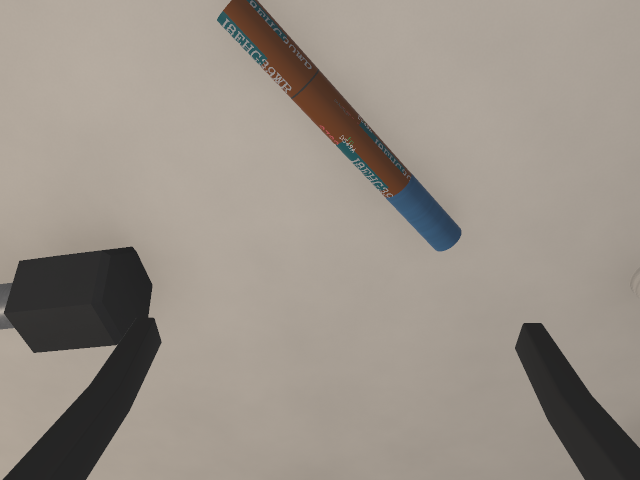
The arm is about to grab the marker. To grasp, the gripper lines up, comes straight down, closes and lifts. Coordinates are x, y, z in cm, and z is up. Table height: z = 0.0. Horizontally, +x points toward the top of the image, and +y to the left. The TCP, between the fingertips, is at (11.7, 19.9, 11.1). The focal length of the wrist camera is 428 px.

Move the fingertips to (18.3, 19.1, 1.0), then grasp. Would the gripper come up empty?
Yes
